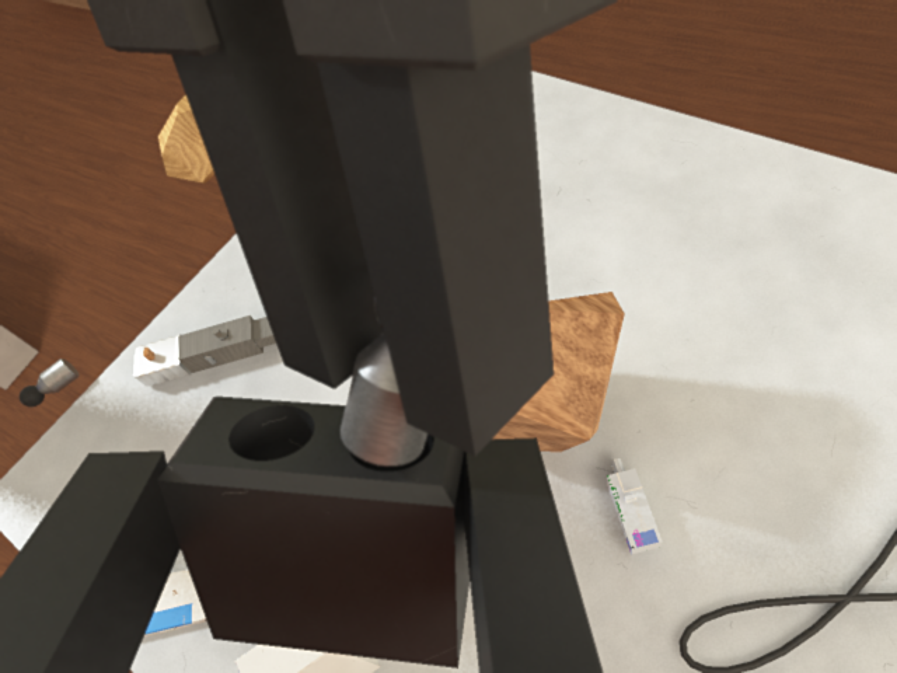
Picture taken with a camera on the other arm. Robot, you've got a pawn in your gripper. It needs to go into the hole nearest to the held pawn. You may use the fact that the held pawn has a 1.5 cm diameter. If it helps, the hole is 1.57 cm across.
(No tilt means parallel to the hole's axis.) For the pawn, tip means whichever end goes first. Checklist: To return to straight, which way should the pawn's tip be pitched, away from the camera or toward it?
The tip should be pitched 1.9° away from the camera.

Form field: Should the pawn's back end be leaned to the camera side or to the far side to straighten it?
The back end should be leaned 1.9° to the camera side.

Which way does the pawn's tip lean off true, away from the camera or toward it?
Toward

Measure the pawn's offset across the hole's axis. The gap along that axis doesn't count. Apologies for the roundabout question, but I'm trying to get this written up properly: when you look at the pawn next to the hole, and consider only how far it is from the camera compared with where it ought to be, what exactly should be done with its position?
Move it farther from the camera

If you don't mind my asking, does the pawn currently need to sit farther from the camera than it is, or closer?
farther

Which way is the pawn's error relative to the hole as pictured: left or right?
Left

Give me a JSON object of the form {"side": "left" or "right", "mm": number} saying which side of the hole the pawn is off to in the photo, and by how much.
{"side": "left", "mm": 1.6}

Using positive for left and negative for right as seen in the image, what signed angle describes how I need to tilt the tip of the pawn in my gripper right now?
-16.1°

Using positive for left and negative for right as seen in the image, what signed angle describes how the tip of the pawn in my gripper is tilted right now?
16.1°

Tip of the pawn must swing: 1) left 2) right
2
